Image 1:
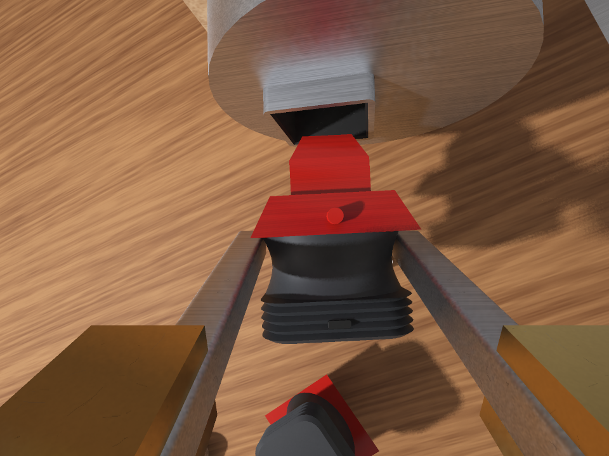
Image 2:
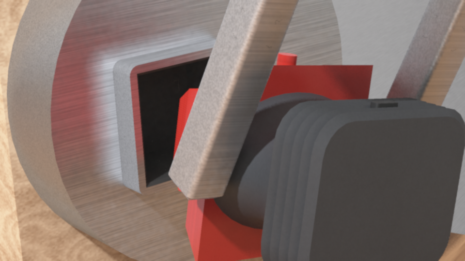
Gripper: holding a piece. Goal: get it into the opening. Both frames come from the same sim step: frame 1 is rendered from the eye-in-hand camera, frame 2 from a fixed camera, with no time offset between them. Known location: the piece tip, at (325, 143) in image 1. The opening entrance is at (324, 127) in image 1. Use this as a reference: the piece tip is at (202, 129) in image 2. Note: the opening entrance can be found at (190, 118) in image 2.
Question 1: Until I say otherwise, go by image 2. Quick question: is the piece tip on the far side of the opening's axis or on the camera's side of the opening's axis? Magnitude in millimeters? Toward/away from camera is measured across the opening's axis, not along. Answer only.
far side, 1.0 mm
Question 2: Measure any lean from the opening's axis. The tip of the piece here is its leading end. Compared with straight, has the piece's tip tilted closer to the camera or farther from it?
Closer to the camera.
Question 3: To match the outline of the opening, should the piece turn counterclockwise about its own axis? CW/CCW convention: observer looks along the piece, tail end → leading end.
yes
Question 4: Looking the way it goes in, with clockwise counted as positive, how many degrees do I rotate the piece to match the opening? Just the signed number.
-12
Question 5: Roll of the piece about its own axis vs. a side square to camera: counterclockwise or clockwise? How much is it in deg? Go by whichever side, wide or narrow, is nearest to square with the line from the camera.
counterclockwise, 18 degrees
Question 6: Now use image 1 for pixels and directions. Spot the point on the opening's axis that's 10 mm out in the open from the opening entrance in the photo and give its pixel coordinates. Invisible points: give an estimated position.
(325, 150)
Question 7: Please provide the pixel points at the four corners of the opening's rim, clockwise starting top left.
(273, 114), (365, 104), (366, 137), (295, 144)
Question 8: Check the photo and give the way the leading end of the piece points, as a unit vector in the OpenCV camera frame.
[-0.05, -1.00, 0.01]
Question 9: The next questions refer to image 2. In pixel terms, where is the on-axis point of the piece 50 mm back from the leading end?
(314, 171)
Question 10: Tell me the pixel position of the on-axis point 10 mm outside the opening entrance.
(209, 125)
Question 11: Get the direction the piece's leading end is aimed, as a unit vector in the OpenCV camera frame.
[-0.63, -0.23, 0.74]
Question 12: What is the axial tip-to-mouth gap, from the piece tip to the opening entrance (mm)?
6.1 mm
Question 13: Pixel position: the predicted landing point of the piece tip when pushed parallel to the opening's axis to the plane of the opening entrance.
(190, 125)
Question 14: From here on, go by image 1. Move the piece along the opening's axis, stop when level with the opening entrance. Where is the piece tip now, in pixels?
(325, 129)
